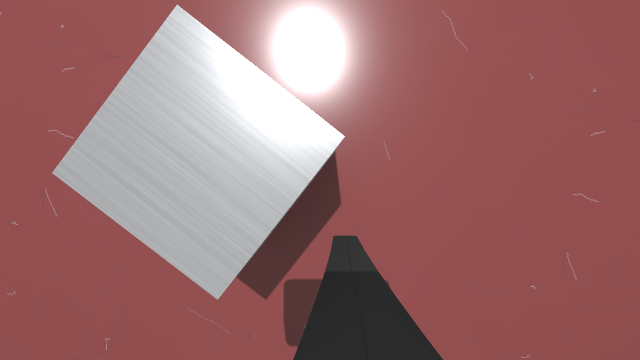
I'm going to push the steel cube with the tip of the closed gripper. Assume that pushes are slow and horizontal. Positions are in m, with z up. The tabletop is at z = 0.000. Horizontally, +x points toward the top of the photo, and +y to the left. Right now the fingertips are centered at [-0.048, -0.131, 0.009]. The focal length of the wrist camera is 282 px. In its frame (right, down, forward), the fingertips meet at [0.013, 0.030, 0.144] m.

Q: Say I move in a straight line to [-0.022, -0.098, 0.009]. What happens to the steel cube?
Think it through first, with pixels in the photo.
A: The push goes from [344, 238] to [280, 188].
In the photo, it goes mostly left.
The center of mass is at [231, 158]. Projected to the push's height, it's at [246, 160].
The push's line passes through the center of mass.
Pushing left, through the center of mass, slides it with almost no turn.
Answer: It slides along with almost no turn.
